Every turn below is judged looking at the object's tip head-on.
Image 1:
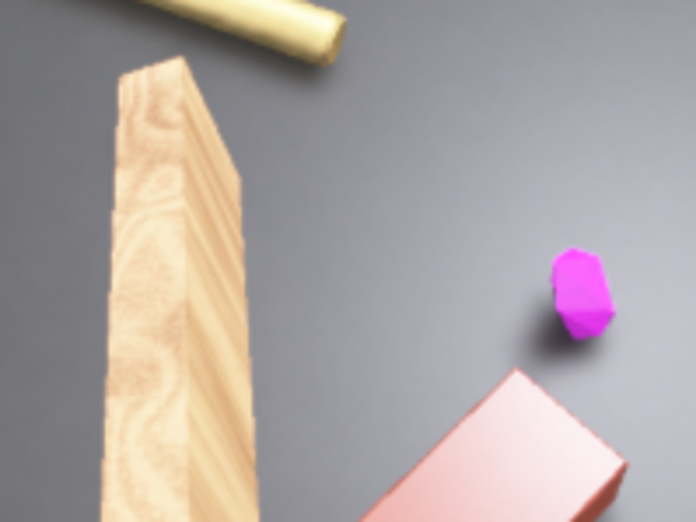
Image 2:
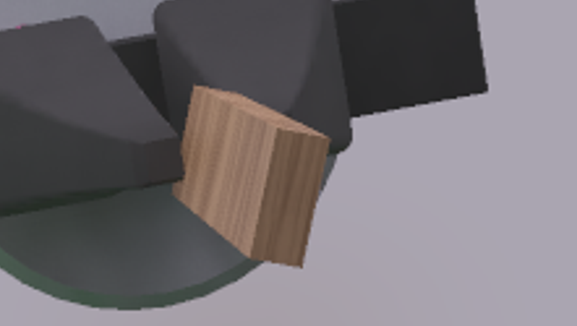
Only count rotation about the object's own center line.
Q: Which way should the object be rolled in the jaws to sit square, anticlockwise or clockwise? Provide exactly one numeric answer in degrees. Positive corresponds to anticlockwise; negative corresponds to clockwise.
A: 21
